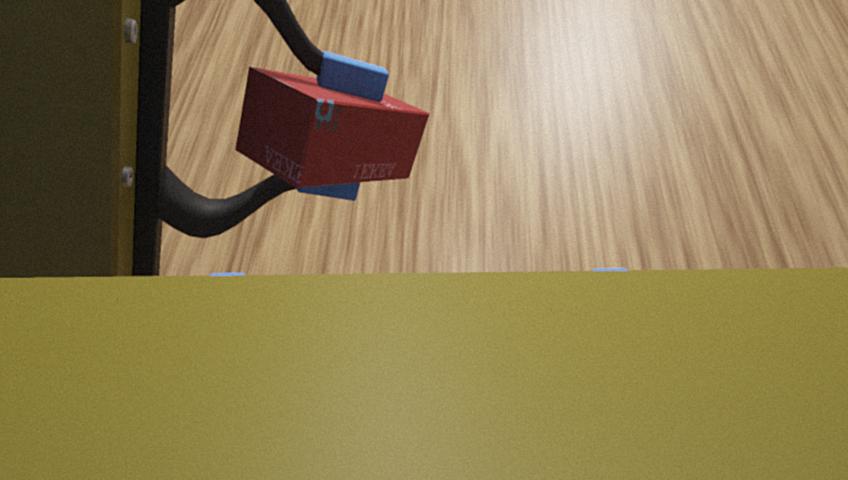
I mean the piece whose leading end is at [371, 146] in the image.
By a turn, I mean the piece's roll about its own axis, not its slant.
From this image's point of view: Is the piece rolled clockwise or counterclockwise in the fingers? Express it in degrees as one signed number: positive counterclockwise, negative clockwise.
-3

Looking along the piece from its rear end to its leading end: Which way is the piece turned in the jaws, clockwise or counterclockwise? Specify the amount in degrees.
Counterclockwise, 3°

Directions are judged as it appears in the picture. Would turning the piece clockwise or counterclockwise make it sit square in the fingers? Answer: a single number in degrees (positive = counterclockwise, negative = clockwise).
+3
